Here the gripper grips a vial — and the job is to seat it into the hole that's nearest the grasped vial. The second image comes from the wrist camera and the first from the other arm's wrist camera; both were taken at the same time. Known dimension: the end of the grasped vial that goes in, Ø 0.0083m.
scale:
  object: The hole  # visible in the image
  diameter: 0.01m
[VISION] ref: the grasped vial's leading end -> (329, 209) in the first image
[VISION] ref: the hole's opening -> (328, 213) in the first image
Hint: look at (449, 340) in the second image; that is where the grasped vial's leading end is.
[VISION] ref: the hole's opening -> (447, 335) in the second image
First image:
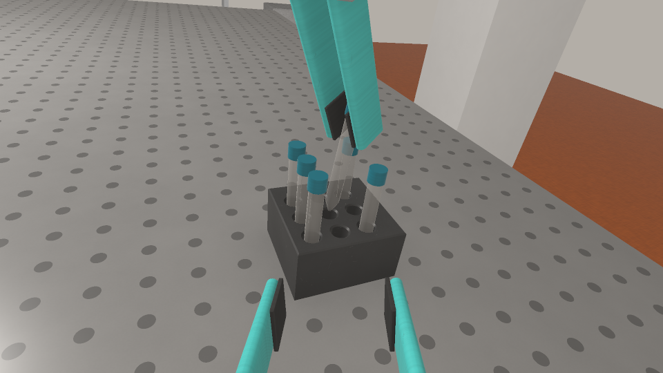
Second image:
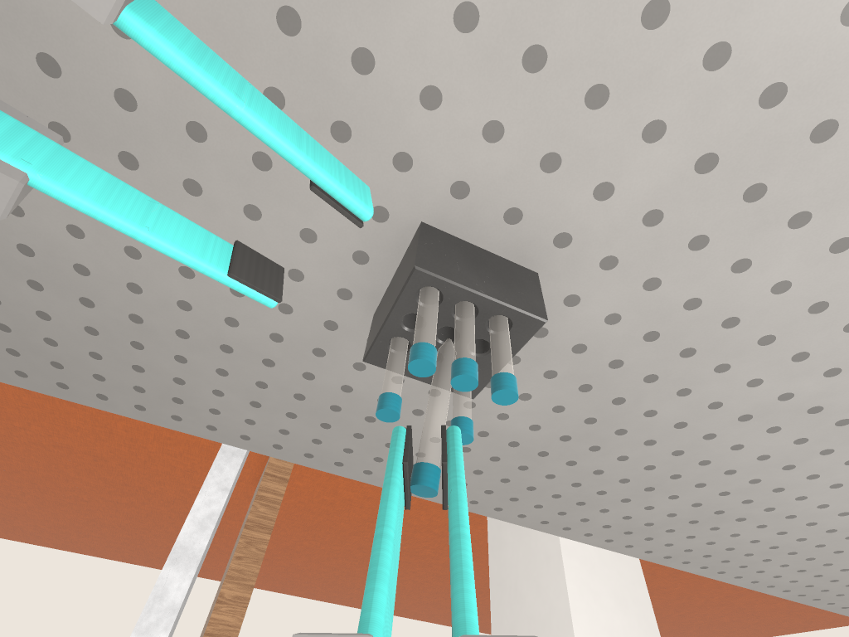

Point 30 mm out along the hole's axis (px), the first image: (334, 169)
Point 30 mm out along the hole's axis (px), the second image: (444, 388)
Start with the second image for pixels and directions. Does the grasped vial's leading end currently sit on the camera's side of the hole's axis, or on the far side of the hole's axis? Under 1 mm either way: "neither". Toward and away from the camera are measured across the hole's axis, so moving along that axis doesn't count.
Far side
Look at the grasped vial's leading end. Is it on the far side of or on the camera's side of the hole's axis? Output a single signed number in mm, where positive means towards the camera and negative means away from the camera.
-1.5
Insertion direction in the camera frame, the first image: [-0.11, 0.84, 0.54]
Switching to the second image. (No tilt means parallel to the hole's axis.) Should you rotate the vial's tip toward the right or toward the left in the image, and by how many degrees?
Toward the left, 5°
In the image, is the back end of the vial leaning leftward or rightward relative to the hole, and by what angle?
Leftward, 5°
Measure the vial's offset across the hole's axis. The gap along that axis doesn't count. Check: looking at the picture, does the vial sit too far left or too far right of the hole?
Too far right
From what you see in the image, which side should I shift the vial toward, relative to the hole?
The left
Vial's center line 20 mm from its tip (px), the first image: (336, 182)
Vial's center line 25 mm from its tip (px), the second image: (441, 384)
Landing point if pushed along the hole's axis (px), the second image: (449, 338)
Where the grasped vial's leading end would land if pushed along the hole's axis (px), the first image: (329, 211)
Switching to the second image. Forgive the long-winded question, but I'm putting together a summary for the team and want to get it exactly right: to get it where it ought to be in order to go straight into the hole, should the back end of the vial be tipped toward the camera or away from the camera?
Toward
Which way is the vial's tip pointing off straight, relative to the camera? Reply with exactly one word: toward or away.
toward
